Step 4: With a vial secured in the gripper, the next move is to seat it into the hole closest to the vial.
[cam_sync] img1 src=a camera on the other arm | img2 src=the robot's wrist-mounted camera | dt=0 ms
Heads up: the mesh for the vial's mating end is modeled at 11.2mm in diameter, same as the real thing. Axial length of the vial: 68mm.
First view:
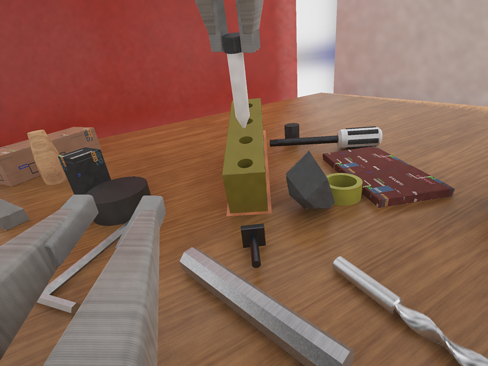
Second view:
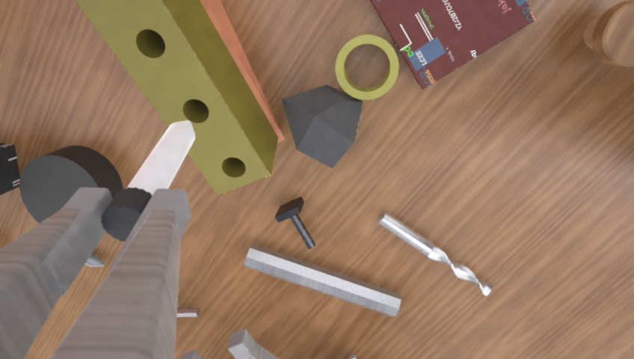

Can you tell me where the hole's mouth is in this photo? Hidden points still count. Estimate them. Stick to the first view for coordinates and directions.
[245, 140]

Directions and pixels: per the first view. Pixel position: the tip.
[244, 127]

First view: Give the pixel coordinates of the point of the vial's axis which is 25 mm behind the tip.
[240, 97]

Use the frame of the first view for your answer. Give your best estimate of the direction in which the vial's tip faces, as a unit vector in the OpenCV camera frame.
[0.11, 0.74, 0.66]

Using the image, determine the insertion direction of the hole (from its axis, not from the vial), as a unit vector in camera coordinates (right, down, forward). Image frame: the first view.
[0.11, 0.75, 0.66]

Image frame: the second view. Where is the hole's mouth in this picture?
[195, 111]

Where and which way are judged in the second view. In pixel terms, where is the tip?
[188, 123]

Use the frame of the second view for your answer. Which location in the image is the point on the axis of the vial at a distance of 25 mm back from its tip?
[170, 152]

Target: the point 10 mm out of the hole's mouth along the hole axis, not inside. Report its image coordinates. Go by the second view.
[189, 120]

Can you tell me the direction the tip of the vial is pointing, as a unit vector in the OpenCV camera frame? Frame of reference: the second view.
[0.00, -0.55, 0.83]

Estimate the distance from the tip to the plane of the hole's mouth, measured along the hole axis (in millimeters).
12.2

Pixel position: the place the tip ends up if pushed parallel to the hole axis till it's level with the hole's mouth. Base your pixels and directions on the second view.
[195, 111]

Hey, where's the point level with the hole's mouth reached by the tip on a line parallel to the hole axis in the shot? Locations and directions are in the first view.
[245, 140]

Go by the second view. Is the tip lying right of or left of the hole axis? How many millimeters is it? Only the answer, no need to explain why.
0.2 mm left
